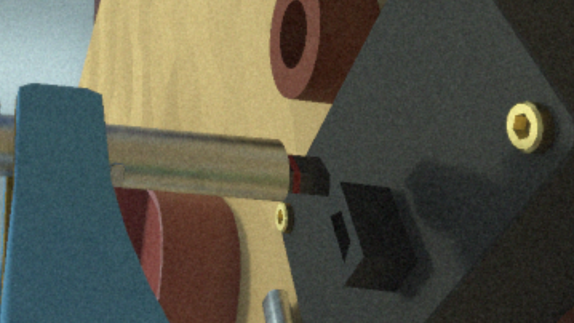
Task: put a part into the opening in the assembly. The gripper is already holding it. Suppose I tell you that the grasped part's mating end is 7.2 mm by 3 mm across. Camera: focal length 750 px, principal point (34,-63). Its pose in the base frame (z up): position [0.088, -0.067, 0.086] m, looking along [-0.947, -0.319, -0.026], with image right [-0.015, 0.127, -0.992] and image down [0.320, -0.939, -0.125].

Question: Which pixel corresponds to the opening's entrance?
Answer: (341,232)

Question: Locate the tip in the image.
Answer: (323,174)

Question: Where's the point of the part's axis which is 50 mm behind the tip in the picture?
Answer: (11,145)

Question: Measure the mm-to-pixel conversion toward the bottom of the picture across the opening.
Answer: 6.7

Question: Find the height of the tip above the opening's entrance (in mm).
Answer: 3.4 mm

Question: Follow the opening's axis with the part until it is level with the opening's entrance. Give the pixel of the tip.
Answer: (344,176)

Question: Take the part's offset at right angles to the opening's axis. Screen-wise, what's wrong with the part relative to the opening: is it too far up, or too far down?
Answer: It's too far up on the screen.

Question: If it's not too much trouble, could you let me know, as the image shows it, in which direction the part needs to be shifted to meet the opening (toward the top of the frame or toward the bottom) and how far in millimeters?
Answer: Toward the bottom of the frame, 8.5 mm

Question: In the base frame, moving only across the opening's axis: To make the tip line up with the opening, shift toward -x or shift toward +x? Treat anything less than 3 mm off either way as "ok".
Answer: +x

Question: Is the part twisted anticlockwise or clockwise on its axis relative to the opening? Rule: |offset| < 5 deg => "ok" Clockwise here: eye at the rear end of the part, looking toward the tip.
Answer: Anticlockwise

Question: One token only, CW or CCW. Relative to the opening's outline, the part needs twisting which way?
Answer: CW

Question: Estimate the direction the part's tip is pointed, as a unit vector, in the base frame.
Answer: [0.01, 0.04, -1.00]

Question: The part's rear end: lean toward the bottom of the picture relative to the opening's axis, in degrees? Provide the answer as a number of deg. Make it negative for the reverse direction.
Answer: 1

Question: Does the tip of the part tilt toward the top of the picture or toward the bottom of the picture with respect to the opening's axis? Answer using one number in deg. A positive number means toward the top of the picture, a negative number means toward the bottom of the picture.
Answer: 1

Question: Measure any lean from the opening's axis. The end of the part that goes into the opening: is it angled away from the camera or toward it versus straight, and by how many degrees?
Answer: Toward the camera, 2°

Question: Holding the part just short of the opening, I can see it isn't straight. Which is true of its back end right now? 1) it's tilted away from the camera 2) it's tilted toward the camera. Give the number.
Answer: 1

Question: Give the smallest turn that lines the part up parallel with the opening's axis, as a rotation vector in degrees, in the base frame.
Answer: [-2, 1, 0]

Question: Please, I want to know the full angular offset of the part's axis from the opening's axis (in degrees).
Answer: 2 deg
